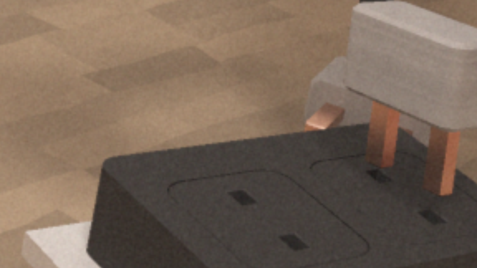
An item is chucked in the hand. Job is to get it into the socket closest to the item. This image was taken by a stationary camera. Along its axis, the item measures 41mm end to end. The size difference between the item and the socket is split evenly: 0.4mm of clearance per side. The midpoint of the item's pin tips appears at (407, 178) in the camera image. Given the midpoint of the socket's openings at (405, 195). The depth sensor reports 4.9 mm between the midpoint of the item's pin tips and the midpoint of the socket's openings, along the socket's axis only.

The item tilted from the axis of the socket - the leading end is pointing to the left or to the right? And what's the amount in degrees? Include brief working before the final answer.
Leading end at (407, 178)
30 mm back along its center line: (423, 62)
If it were straight, that would be at (432, 68)
The difference has a component of 10.9 px to the left
At about 4.04 px/mm, that's 10.9 / 4.04 = 2.7 mm
Its upper end leans asin(2.7 / 30) = 5° that way, so its leading end points to the right
=> 5° right
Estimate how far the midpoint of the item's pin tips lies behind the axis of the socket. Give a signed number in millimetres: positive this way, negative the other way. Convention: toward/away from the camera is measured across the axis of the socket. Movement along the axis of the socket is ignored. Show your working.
Leading end at (407, 178), socket at (405, 195)
Gap along the axis ≈ 4.9 mm
Pushed straight in, it lands at (403, 195)
Its miss has a component of 1.4 px toward the viewer
Scale that way ≈ 1.74 px/mm
Offset = 1.4 / 1.74 = 0.8 mm
=> -0.8
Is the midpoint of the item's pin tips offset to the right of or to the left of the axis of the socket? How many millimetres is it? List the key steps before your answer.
Leading end at (407, 178), socket at (405, 195)
Gap along the axis ≈ 4.9 mm
Pushed straight in, it lands at (403, 195)
Its miss has a component of 1.9 px to the left
Scale that way ≈ 3.97 px/mm
Offset = 1.9 / 3.97 = 0.5 mm
=> 0.5 mm left
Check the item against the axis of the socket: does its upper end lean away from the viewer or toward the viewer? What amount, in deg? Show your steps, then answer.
Leading end at (407, 178)
30 mm back along its center line: (423, 62)
If it were straight, that would be at (432, 68)
The difference has a component of 5.4 px away from the viewer
At about 1.48 px/mm, that's 5.4 / 1.48 = 3.6 mm
Its upper end leans asin(3.6 / 30) = 7° that way, so its leading end points toward the viewer
=> 7° away
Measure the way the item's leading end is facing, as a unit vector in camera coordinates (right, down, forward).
[-0.14, 0.98, 0.11]
